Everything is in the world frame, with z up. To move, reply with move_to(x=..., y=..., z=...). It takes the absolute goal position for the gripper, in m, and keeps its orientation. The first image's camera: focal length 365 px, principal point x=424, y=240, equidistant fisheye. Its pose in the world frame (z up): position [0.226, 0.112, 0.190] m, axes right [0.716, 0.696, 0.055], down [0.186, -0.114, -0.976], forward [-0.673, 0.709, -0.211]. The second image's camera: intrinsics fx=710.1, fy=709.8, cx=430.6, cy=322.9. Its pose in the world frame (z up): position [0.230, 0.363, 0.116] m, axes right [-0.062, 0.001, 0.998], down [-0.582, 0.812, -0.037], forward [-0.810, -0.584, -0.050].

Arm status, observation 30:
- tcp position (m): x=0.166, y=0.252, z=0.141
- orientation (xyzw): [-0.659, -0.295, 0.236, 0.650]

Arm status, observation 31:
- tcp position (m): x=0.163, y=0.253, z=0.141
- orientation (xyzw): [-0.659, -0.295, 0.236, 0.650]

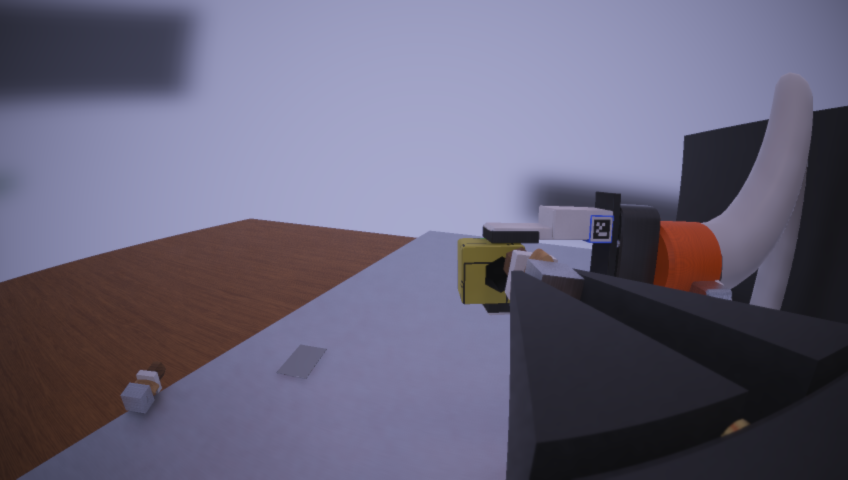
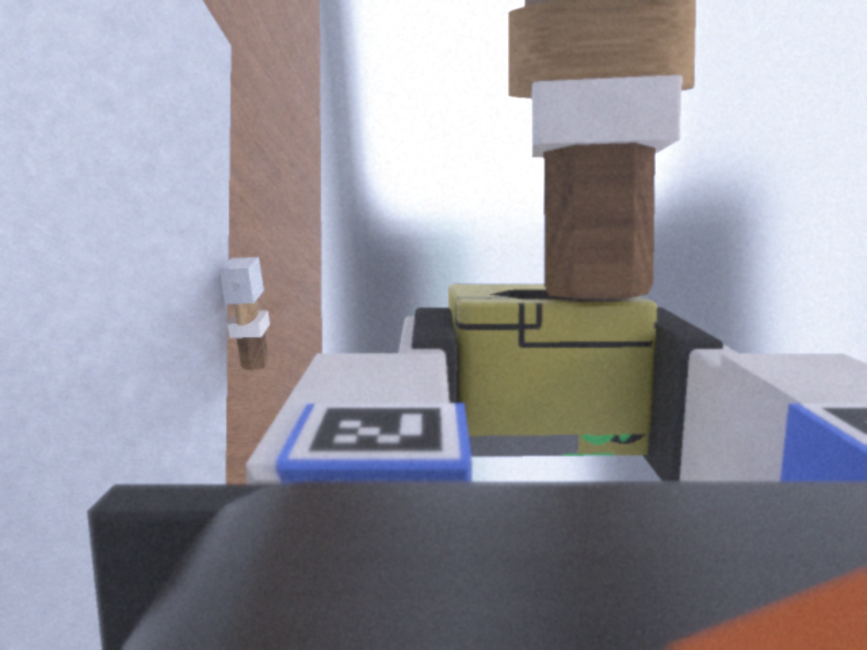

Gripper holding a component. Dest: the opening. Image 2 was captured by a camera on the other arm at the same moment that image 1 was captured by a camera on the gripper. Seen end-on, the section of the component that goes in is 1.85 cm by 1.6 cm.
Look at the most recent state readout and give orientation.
[-0.659, -0.295, 0.236, 0.650]
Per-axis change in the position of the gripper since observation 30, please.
x=-0.003, y=0.001, z=0.000
